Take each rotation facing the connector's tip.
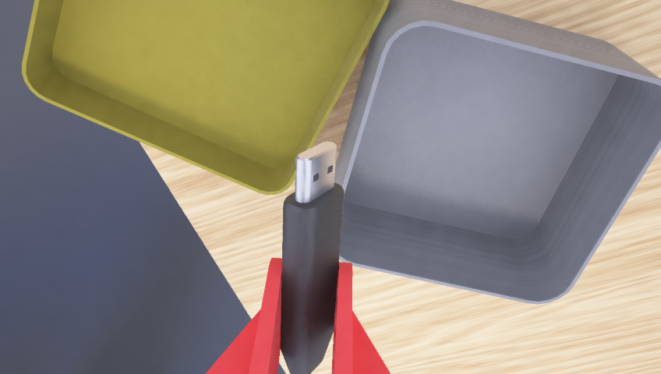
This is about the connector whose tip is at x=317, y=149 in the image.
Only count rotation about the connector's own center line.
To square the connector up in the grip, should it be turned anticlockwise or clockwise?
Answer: Anticlockwise
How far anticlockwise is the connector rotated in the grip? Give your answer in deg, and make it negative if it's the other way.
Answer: -31
